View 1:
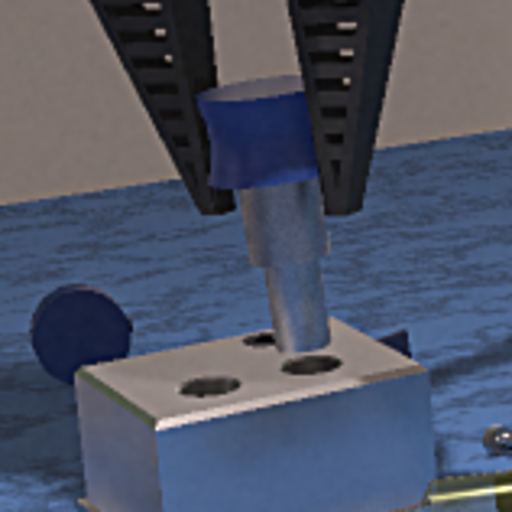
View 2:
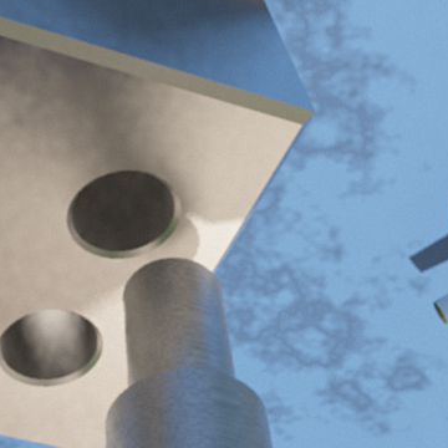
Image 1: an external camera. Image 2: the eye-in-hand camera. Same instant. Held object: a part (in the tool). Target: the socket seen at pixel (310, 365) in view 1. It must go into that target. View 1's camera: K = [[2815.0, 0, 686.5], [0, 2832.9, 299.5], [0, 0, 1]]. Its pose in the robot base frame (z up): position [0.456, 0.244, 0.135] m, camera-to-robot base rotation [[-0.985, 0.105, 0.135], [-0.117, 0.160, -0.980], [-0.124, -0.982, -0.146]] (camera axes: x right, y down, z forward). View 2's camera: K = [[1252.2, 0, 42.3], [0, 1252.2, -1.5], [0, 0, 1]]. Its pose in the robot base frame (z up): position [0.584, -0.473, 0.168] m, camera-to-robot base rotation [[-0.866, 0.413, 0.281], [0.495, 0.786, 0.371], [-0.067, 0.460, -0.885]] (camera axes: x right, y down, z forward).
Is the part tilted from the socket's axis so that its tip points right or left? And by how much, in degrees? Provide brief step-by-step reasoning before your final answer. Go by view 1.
Tip at (304, 346)
50 mm back along its center line: (270, 131)
If it were straight, that would be at (287, 132)
The difference has a component of 16.2 px left
At about 4.5 px/mm, that's 16.2 / 4.5 = 3.6 mm
Its rear end leans asin(3.6 / 50) = 4° that way, so its tip points right
So: right, 4 deg

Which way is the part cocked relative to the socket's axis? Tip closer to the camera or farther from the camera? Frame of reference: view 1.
closer

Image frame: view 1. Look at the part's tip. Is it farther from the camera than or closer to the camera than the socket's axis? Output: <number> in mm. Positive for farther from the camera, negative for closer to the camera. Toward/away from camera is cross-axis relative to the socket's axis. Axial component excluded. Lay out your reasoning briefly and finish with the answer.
View 1: tip at (304, 346), socket at (310, 365)
View 2: tip at (172, 292), socket at (123, 215)
Let g be the gap along the axis, d the offset away from view 1's camera, and s the offset to the right in view 1
s ≈ -1.1 mm
In view 1 it looks 4.3 mm out along the axis: 0.95 g + 0.3 d = 4.3
In view 2 it looks 10.8 mm out along the axis: 0.66 g - 0.62 d - 0.41 s = 10.8
Solving: g = 7.3 mm, d = -8.9 mm
So: -8.9
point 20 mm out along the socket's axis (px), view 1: (303, 282)
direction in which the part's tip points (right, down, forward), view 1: [0.12, 0.97, 0.23]
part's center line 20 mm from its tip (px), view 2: (185, 418)
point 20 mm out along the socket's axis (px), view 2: (147, 329)
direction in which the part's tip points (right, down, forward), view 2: [0.01, -0.52, 0.85]
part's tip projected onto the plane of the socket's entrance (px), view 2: (162, 253)
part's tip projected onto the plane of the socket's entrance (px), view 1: (306, 376)

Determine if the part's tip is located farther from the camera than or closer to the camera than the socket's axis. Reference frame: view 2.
farther

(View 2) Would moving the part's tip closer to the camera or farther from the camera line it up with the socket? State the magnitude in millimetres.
closer, 8.0 mm

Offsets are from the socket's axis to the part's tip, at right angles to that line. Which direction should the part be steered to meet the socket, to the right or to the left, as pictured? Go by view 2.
It should be steered to the left.

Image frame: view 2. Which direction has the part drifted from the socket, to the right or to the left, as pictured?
It has drifted to the right.
